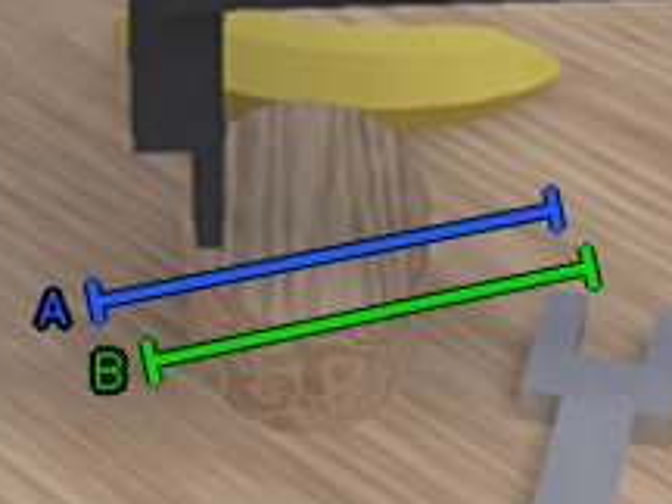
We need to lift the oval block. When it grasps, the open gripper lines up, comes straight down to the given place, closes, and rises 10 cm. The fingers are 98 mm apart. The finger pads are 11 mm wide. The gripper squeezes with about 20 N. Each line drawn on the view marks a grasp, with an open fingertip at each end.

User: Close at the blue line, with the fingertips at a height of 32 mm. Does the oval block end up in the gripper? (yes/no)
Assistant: no
